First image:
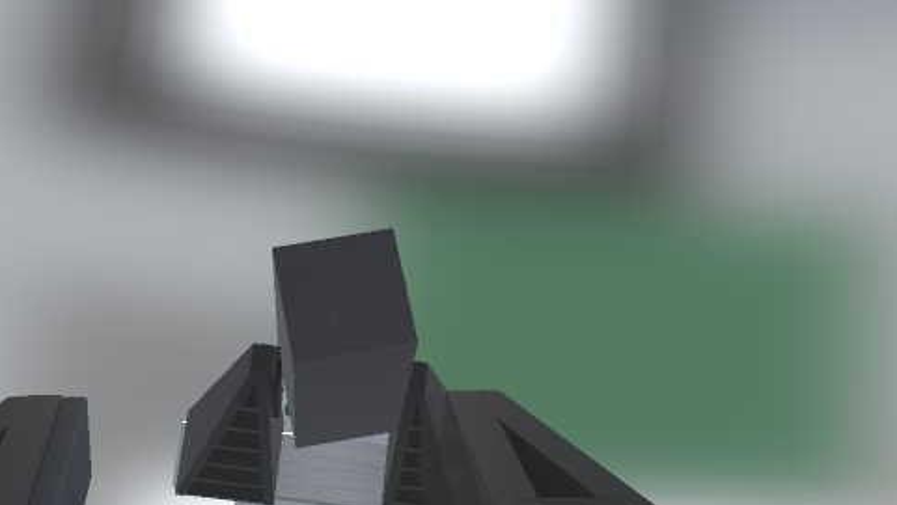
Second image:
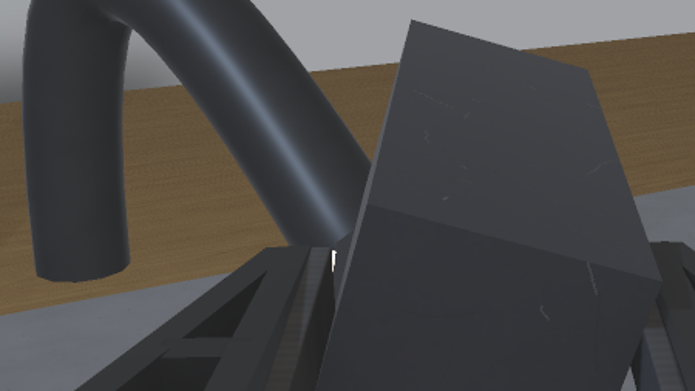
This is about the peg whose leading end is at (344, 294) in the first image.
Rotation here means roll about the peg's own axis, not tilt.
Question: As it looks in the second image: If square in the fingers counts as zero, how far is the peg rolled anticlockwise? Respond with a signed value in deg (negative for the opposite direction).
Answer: -17

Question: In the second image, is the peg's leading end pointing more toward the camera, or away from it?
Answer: away
